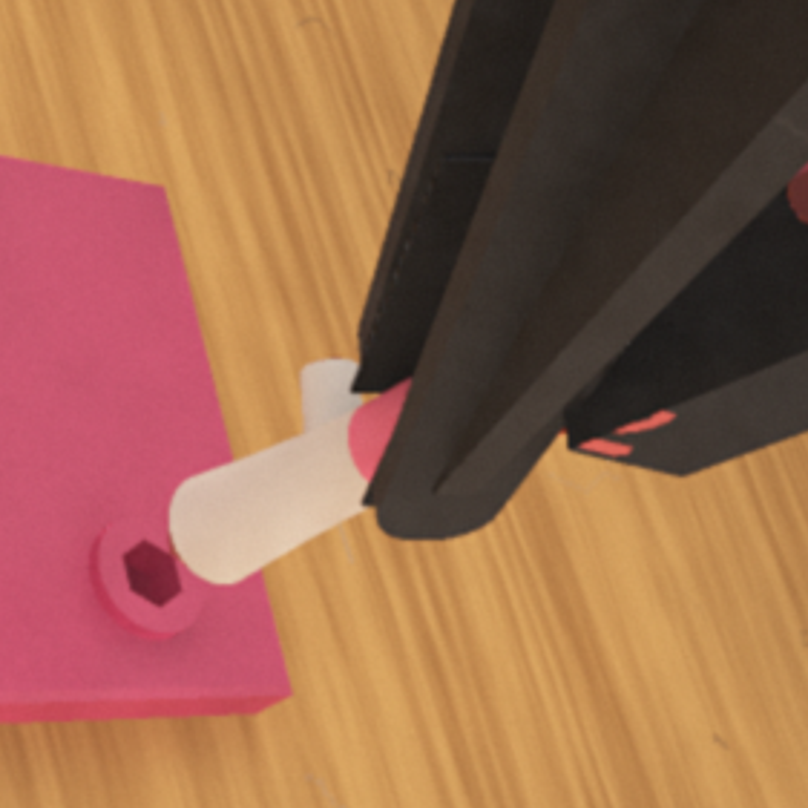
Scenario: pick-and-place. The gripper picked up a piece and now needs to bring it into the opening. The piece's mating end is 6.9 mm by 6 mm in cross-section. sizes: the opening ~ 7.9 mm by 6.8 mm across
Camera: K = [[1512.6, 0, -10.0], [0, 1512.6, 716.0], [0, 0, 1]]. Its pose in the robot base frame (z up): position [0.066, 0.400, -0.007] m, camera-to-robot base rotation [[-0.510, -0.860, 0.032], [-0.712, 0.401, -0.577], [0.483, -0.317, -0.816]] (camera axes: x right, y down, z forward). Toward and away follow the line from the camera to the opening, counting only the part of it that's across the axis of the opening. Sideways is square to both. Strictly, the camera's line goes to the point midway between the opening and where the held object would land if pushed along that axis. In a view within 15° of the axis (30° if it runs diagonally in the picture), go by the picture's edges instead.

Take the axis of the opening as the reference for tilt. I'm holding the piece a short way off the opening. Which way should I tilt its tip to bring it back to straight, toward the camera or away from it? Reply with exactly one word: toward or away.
toward

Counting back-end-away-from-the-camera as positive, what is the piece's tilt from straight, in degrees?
-5 degrees

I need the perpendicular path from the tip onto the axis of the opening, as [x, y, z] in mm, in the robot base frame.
[-0.2, -4.2, 0.0]

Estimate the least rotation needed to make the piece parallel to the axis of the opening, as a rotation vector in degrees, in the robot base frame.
[5, 6, 0]

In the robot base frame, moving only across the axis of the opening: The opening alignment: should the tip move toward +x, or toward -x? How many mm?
-x, 0.2 mm

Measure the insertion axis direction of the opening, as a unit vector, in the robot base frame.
[0.00, 0.00, -1.00]

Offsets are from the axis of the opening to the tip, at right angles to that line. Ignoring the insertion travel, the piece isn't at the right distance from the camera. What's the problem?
It's too close to the camera.

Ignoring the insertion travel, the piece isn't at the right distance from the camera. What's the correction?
Move it farther from the camera.

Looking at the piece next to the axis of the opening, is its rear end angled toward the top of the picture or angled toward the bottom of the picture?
down

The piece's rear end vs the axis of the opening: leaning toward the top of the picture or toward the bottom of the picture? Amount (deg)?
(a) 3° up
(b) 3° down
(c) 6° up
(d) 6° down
d

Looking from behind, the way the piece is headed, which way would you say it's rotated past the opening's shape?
Clockwise.

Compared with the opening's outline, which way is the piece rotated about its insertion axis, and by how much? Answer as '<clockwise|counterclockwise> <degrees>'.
clockwise 7
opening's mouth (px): (152, 573)
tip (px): (184, 543)
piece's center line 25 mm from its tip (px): (361, 458)

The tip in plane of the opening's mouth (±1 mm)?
no
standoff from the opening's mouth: 10.5 mm
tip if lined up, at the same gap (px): (213, 531)
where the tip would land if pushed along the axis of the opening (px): (124, 585)
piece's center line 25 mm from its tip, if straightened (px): (360, 421)
